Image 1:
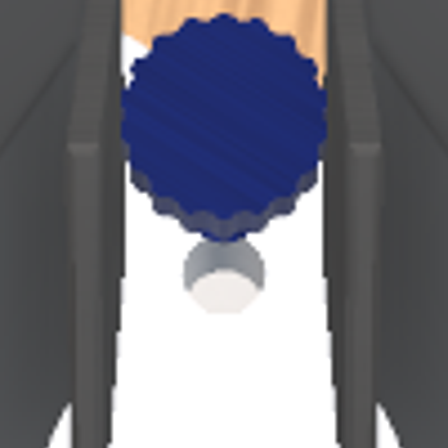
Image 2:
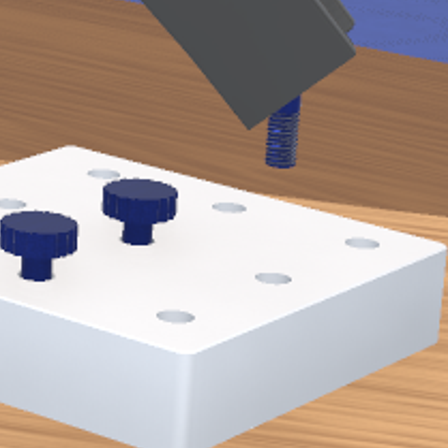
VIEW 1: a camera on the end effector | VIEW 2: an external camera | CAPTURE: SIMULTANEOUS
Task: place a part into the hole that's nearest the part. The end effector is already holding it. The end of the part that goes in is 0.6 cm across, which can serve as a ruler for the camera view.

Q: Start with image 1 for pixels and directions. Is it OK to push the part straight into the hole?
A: Yes. It's lined up and straight, so guide it straight in.
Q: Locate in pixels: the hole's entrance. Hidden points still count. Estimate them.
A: x=224, y=274
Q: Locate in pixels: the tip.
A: x=224, y=206
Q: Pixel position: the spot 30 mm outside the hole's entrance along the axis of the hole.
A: x=224, y=171
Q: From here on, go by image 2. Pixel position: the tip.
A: x=280, y=164
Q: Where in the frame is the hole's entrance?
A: x=273, y=278
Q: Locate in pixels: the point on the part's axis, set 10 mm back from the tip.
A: x=284, y=112
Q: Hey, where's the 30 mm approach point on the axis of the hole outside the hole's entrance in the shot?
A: x=285, y=125
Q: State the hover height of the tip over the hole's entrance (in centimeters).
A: 2.24 cm
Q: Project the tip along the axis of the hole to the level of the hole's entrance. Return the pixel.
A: x=270, y=278
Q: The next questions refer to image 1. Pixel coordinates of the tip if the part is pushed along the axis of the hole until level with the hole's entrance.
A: x=224, y=279
